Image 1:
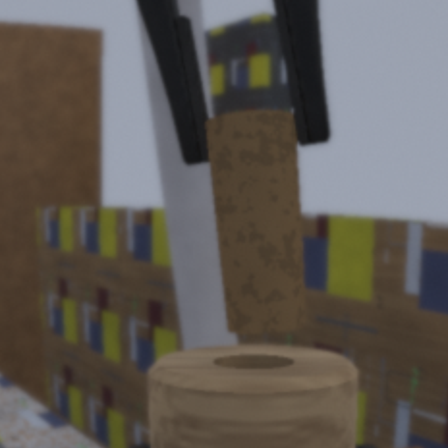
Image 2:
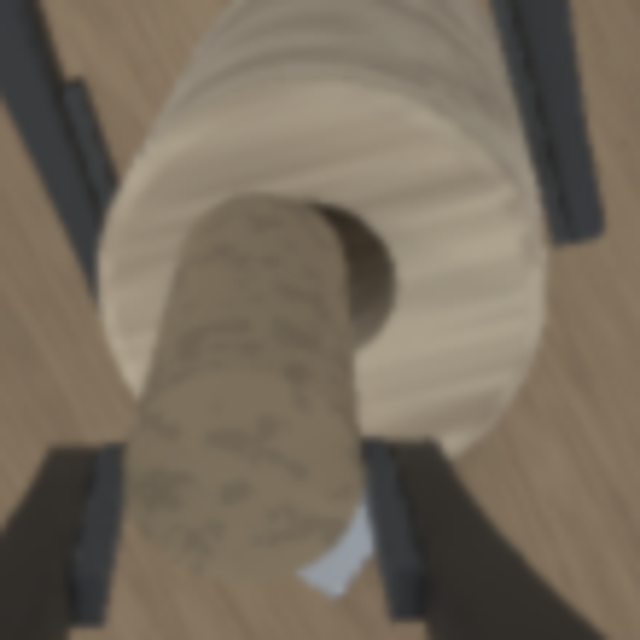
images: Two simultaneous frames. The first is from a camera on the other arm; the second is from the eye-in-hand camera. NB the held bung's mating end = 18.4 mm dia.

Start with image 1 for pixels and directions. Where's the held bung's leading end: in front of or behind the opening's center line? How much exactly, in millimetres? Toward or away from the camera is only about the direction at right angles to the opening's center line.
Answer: In front, 6 mm
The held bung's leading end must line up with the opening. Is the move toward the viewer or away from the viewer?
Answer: Away
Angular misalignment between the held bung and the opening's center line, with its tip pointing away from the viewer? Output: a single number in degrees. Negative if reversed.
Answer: -1
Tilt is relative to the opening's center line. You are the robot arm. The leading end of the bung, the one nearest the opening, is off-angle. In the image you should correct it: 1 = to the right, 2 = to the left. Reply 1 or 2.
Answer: 2
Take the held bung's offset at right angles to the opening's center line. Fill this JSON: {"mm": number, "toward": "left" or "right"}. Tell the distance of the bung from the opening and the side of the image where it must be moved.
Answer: {"mm": 3, "toward": "left"}
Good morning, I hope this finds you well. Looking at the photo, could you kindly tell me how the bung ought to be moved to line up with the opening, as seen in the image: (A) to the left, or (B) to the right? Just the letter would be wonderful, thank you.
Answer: A
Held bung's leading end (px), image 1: x=267, y=328
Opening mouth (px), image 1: x=253, y=361
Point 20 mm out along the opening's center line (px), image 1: x=253, y=273
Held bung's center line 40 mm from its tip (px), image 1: x=252, y=145
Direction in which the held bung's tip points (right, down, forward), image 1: [0.08, 0.98, 0.18]
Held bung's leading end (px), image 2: x=261, y=271
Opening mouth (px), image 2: x=310, y=283
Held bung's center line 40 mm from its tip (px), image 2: x=245, y=448
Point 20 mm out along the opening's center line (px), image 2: x=291, y=361
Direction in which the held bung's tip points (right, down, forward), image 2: [0.04, -0.35, 0.94]
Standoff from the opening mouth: 8 mm
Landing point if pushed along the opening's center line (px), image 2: x=270, y=241
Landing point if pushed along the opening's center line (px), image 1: x=266, y=365
